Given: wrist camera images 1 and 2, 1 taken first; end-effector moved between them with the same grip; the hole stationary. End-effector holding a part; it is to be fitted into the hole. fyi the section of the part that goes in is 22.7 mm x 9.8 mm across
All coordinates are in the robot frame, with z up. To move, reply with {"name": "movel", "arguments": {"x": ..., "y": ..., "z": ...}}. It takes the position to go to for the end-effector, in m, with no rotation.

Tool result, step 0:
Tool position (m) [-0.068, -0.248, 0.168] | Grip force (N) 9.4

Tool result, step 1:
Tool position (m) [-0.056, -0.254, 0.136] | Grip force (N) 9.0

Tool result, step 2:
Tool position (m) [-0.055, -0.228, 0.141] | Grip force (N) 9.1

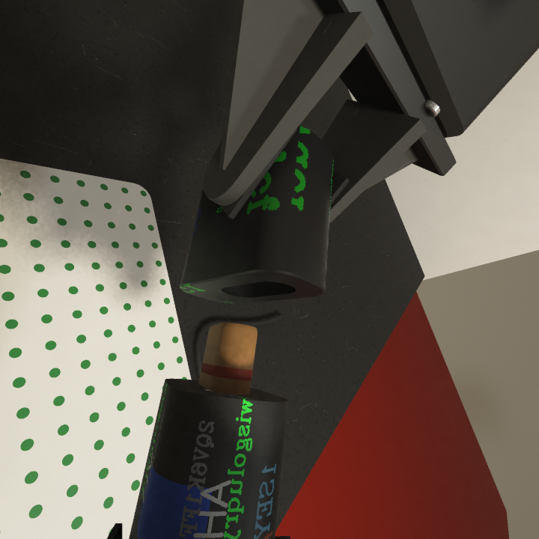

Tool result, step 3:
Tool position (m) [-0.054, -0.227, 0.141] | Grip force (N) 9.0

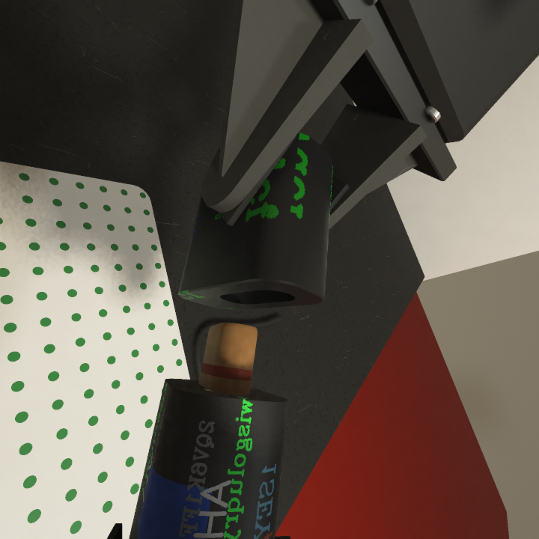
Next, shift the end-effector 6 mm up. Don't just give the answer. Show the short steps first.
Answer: Now at [-0.054, -0.227, 0.141]
Move by [0.000, 0.000, 0.006]
x: -0.054 + 0.000 = -0.054
y: -0.227 + 0.000 = -0.227
z: 0.141 + 0.006 = 0.147
Final answer: {"name": "movel", "arguments": {"x": -0.054, "y": -0.227, "z": 0.147}}
